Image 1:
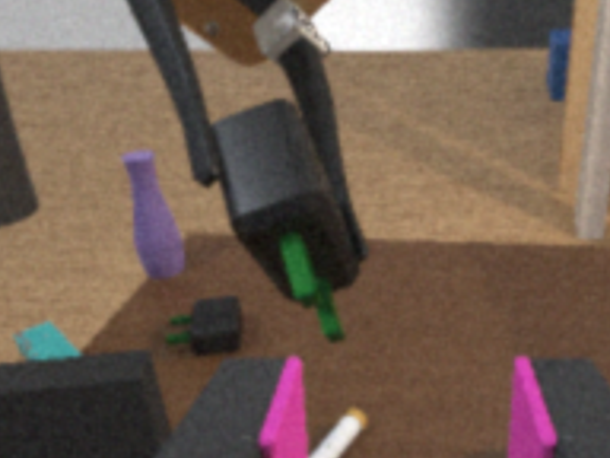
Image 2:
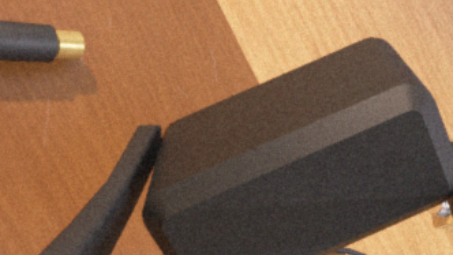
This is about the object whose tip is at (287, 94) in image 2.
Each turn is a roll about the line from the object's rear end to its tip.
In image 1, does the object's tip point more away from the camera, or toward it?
Toward
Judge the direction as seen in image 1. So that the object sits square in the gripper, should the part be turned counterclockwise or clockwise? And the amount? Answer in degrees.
Counterclockwise, 26°
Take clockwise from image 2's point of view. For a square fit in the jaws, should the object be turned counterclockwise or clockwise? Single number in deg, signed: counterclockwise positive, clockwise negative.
-26
